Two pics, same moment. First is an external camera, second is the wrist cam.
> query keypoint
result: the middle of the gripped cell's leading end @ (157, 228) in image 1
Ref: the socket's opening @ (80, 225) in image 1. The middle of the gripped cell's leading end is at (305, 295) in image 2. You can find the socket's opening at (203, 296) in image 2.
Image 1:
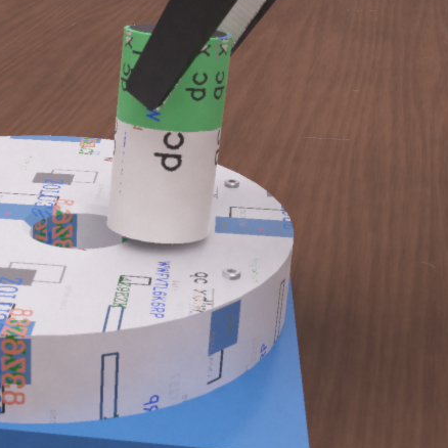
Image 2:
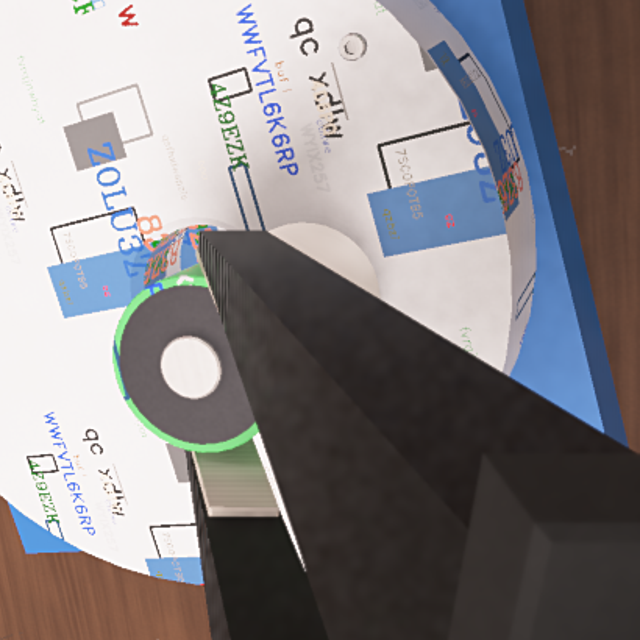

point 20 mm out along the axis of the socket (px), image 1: (81, 152)
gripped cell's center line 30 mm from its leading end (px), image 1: (169, 112)
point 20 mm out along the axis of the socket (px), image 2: (157, 332)
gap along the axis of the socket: 1.6 mm
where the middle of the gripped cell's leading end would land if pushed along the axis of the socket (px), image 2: (308, 292)
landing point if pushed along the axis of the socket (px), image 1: (157, 234)

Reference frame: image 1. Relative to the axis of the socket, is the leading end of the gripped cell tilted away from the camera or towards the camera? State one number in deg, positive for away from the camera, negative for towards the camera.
-6

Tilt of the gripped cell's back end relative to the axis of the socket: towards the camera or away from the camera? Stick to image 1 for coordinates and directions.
away

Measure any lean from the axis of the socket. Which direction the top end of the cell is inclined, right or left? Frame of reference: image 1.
It is inclined to the right.

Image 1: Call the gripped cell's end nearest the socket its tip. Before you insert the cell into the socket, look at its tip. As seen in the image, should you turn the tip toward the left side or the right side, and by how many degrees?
The right side, 3 degrees

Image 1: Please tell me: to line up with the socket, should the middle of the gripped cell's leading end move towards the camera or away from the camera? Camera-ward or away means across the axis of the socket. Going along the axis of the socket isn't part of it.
away

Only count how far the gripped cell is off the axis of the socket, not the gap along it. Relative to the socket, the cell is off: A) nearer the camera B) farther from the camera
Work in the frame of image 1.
A

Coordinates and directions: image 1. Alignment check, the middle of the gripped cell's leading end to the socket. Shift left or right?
left

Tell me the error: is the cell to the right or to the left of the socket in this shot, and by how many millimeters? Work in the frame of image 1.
To the right, 19.9 millimeters
